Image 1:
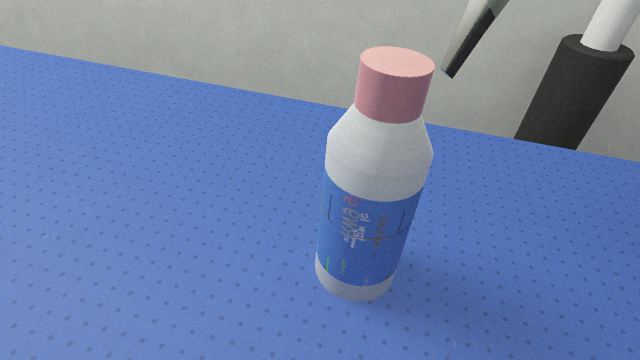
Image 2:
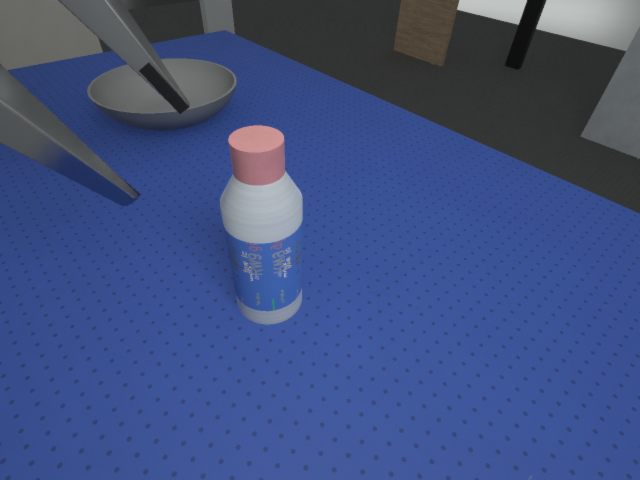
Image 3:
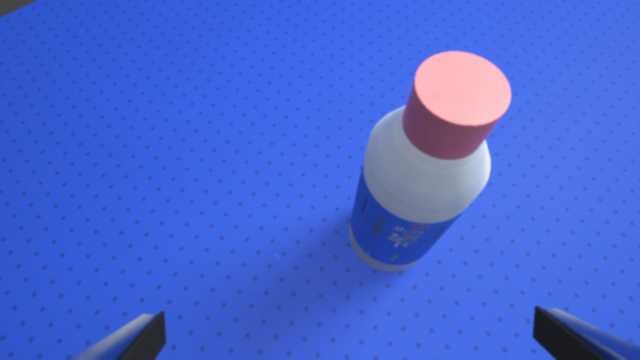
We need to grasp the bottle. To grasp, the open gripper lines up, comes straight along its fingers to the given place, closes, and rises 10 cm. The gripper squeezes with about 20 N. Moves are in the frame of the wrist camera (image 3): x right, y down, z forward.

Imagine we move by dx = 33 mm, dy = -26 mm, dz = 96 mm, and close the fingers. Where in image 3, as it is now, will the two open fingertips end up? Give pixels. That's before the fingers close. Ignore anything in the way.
(300, 207) and (493, 205)

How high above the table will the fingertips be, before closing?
29 mm

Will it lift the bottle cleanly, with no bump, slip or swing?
Yes.
